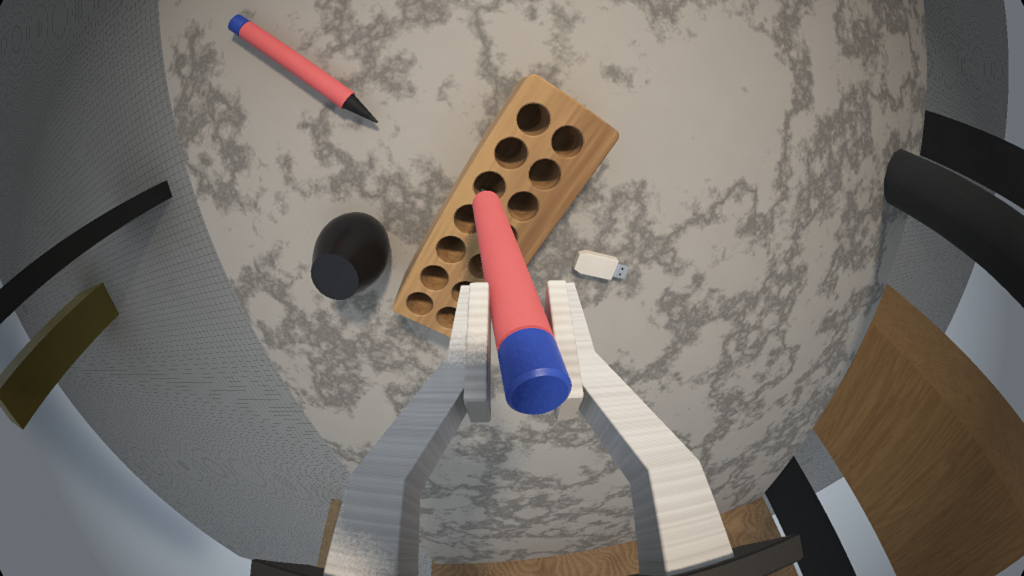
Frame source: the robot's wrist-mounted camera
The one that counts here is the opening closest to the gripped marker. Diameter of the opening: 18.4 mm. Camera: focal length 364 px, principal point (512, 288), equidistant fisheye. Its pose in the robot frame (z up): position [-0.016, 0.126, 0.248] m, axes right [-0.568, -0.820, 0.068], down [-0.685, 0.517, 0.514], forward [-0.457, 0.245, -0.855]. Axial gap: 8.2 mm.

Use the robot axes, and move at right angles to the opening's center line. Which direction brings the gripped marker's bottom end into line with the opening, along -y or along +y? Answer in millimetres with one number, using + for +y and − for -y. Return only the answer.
-2.6
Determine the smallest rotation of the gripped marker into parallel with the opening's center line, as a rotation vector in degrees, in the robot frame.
[-4, 3, 0]
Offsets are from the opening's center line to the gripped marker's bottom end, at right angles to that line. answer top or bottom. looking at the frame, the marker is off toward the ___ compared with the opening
top
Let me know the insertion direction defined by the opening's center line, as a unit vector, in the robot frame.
[0.00, 0.00, -1.00]
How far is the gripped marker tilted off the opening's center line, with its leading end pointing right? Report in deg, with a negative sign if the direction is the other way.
-5
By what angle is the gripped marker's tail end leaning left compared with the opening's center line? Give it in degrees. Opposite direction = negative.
-5
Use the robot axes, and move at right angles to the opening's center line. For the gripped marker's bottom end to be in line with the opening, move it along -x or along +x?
-x
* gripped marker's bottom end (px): (482, 189)
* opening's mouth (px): (489, 187)
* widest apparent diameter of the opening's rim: 32 px
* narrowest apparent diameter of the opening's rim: 31 px
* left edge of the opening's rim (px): (473, 188)
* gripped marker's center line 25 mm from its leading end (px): (486, 203)
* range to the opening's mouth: 20.9 cm
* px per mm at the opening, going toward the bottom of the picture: 1.7
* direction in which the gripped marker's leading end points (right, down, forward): [-0.15, -0.51, 0.85]
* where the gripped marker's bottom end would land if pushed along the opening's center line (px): (482, 186)
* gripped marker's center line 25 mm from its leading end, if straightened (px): (482, 203)
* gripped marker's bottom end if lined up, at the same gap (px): (489, 191)
